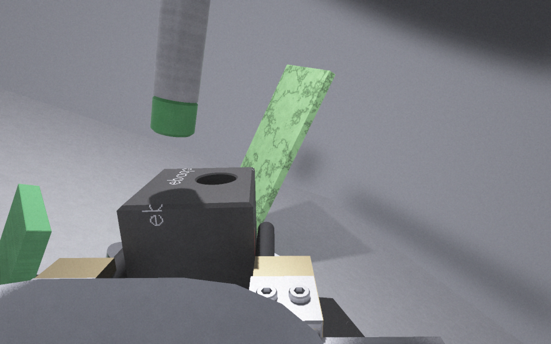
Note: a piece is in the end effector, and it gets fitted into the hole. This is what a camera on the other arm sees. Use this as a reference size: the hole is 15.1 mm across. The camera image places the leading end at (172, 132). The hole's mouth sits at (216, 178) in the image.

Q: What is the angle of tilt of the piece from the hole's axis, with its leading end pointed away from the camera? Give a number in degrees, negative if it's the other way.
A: +6
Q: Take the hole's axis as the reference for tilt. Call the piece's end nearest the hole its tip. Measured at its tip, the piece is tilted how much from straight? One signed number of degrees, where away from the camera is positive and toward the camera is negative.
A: +6°
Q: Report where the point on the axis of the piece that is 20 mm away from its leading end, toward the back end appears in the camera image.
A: (178, 72)
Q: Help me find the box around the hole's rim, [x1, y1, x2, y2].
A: [196, 172, 236, 184]
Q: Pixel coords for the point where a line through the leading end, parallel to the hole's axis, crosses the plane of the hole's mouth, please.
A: (177, 183)
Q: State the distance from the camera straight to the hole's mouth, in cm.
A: 11.8 cm
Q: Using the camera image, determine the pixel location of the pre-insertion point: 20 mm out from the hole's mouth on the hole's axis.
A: (213, 125)
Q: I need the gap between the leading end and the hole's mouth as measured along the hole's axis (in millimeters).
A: 18.7 mm
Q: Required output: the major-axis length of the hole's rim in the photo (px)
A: 40 px
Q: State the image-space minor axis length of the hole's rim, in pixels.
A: 11 px
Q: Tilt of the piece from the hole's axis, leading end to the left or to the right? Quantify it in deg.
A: Left, 11°
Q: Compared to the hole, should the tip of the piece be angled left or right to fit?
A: Right.
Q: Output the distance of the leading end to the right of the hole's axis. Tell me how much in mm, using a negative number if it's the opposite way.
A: -14.1
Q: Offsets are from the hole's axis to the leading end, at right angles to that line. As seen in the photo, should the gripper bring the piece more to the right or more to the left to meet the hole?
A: It should bring it more to the right.
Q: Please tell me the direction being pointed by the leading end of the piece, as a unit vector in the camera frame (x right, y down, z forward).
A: [-0.20, 0.93, 0.31]
